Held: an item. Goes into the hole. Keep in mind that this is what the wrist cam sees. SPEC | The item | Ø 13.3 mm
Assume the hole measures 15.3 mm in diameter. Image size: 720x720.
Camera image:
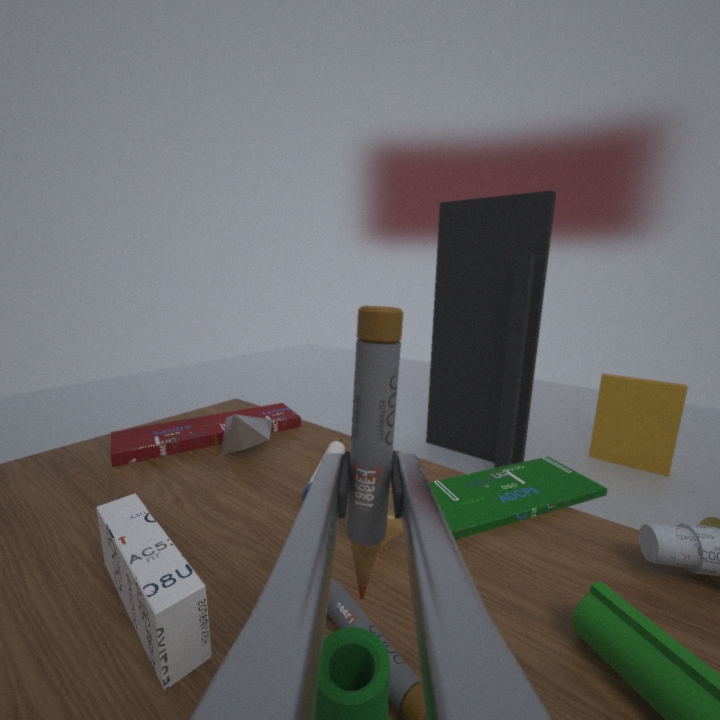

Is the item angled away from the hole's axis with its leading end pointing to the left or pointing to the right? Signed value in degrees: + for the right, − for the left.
-2

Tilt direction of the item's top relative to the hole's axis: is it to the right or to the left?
Right

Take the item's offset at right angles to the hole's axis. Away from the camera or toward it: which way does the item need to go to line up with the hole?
toward

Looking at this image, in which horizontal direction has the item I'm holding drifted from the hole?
To the right.

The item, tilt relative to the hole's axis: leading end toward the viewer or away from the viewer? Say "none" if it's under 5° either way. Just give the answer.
none
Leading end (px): (361, 597)
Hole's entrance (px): (351, 662)
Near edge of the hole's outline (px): (351, 687)
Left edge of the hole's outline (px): (328, 662)
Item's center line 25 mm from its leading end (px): (366, 533)
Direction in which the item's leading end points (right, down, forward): [-0.06, 0.98, 0.20]
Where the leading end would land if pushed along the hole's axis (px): (361, 632)
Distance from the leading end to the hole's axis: 10.9 mm
